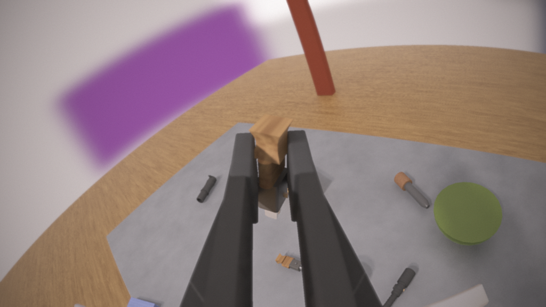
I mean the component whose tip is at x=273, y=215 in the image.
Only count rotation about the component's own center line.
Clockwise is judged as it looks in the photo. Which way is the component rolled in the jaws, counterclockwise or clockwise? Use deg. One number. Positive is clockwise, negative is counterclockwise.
25
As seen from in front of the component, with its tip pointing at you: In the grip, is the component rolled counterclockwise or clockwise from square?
counterclockwise
